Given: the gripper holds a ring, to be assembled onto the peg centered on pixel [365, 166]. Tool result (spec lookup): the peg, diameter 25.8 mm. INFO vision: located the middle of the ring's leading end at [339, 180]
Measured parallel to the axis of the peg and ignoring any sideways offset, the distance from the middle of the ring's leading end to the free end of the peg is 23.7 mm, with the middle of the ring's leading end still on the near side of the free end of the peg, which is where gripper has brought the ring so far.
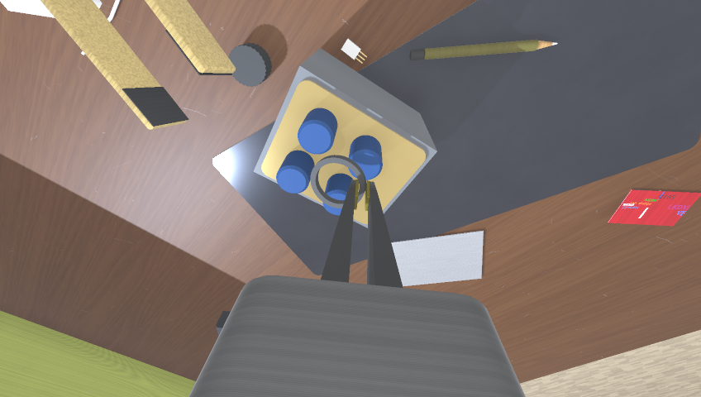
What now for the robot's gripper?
Tilt the ring's back end 12 degrees to the right and 3 degrees further from the camera, pivoting on its leading end. Move the ring 16.9 mm to the right. Then slide it straight on.
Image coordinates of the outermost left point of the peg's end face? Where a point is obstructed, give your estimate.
[350, 165]
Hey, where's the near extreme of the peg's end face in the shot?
[366, 153]
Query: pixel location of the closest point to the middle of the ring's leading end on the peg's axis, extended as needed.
[364, 183]
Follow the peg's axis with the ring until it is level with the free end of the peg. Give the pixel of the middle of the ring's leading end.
[342, 164]
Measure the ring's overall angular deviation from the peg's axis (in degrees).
13 degrees
